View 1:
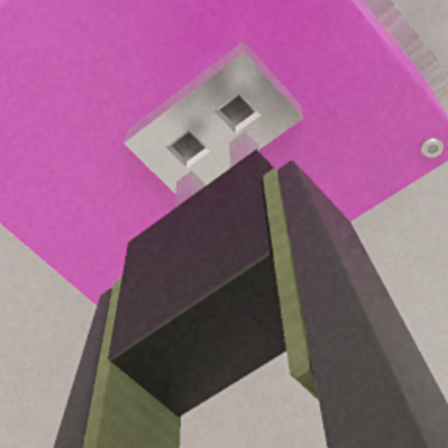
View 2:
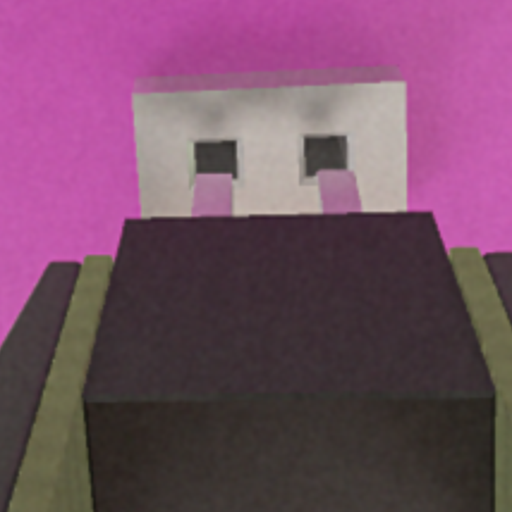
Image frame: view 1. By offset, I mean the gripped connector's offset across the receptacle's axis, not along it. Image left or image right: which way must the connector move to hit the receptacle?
Image left

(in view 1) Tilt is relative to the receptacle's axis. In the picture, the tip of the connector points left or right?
left

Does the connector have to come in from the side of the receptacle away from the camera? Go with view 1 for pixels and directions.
Yes
